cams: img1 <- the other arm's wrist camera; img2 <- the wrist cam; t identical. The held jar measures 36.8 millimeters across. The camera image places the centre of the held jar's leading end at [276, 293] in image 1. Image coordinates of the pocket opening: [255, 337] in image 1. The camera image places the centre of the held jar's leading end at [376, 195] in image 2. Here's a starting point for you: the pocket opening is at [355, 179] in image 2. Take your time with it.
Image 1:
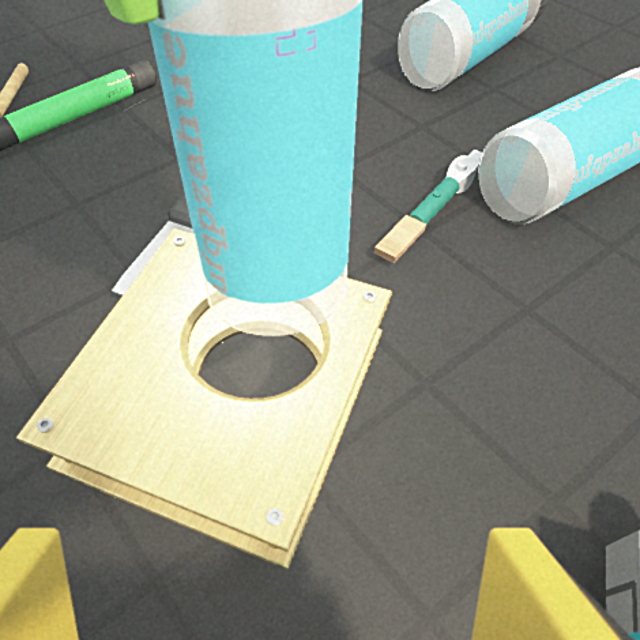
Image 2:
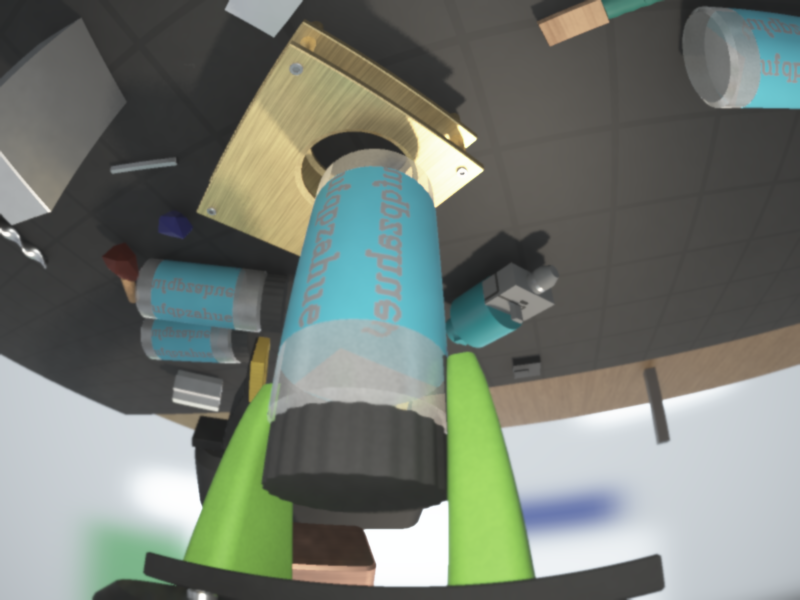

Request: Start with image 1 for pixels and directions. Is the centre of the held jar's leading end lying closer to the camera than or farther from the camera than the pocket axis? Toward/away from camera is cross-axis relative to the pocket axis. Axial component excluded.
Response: Farther

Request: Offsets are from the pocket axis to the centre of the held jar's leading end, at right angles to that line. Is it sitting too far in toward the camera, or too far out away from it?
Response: Too far out away from it

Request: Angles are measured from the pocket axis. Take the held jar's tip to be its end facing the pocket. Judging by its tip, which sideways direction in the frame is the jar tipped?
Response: Right

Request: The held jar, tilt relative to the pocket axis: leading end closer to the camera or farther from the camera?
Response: Closer

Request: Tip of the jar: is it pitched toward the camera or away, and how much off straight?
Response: Toward, 8°
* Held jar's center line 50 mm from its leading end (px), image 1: [260, 85]
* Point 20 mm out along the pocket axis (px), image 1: [250, 287]
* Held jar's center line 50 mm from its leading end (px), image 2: [365, 321]
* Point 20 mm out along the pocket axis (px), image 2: [351, 221]
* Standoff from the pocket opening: 12 mm
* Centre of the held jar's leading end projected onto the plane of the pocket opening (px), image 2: [377, 171]
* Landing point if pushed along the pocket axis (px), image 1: [277, 322]

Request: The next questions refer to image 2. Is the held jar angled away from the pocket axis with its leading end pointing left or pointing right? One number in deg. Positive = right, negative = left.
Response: 1

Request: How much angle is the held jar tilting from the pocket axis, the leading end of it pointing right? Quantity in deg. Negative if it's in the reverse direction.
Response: 1

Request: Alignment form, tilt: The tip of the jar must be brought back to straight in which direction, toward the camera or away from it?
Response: The tip must be brought back 8° toward the camera.

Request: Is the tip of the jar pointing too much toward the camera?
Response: No
